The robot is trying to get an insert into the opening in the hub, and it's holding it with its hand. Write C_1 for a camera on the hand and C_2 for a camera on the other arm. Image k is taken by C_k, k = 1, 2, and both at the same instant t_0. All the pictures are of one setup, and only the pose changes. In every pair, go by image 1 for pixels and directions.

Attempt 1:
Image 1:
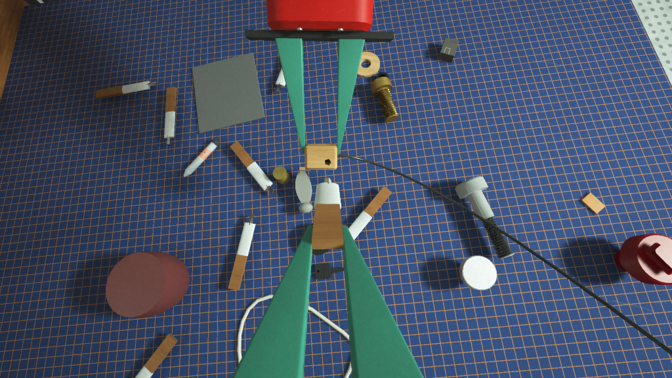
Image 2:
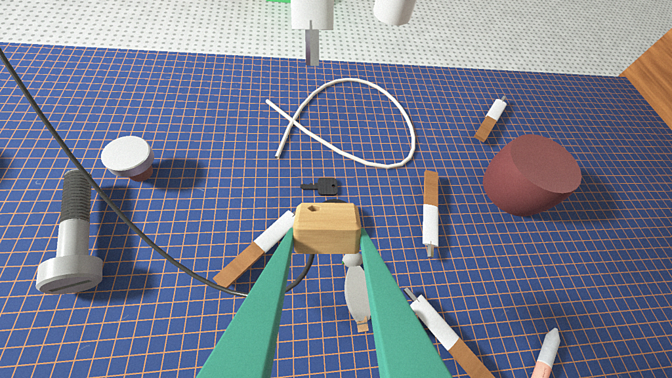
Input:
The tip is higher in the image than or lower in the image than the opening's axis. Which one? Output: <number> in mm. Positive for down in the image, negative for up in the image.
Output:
0.0
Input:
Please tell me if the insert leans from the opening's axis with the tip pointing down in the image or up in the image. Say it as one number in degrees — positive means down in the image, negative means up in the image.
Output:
0

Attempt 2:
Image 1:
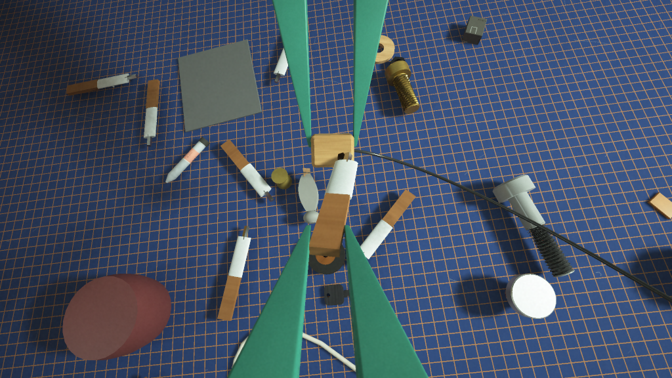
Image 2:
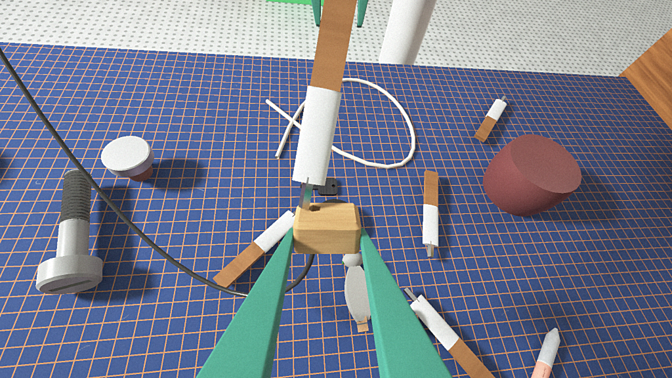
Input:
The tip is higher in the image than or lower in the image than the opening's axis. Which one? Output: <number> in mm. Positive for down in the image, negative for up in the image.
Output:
-1.5
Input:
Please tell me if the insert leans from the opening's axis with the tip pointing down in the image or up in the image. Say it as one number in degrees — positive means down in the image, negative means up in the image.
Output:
-16
